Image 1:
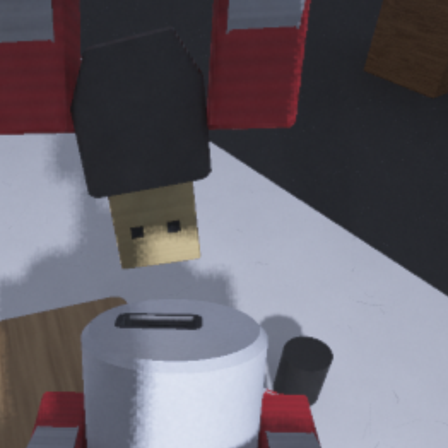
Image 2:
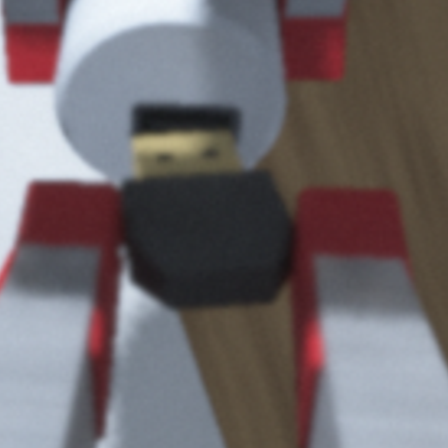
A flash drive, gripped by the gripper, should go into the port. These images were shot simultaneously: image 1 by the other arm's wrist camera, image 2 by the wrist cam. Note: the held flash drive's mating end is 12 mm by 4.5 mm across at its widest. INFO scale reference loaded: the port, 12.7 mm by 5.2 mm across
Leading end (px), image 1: (161, 258)
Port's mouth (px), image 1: (158, 321)
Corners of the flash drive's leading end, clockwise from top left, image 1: (123, 258), (199, 246), (201, 259), (121, 270)
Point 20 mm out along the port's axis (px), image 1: (159, 202)
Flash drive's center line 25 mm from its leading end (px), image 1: (134, 81)
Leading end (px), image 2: (180, 150)
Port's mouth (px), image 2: (185, 125)
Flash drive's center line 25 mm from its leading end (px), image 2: (213, 261)
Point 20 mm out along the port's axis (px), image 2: (184, 224)
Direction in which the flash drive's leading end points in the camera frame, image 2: [-0.02, -0.45, 0.89]
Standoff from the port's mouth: 12 mm
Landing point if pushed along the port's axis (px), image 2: (182, 92)
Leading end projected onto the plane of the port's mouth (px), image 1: (160, 333)

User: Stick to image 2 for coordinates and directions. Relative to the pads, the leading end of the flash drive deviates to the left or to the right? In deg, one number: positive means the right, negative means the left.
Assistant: -9

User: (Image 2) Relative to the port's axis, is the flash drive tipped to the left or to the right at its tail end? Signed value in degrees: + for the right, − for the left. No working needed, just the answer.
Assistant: 8

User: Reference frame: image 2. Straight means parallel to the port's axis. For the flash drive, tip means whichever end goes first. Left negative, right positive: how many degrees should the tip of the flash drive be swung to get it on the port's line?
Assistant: 8°

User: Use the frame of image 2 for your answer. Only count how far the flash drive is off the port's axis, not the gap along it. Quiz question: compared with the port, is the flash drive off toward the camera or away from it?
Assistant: Toward it

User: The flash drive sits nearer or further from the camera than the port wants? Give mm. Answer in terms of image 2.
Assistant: Nearer, 5 mm.

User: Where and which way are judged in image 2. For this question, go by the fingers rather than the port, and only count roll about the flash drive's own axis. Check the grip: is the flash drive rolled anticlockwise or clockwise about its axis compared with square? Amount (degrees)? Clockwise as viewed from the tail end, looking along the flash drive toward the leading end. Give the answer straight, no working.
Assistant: Anticlockwise, 1 degree

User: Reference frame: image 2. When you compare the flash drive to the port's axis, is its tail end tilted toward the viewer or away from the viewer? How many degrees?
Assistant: Toward, 11 degrees

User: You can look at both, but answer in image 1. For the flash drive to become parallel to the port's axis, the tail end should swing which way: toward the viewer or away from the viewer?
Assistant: Away

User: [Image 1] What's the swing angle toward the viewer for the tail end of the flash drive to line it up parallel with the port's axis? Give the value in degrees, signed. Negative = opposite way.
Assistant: -11

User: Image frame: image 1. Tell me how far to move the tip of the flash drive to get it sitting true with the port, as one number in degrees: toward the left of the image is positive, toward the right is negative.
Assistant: 8°

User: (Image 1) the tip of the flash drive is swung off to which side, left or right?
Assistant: right

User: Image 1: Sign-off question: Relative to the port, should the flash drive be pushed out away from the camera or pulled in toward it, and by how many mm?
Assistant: Out away from the camera, 6 mm

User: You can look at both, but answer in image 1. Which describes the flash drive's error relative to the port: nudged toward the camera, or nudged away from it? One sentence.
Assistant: It's nudged toward the camera.
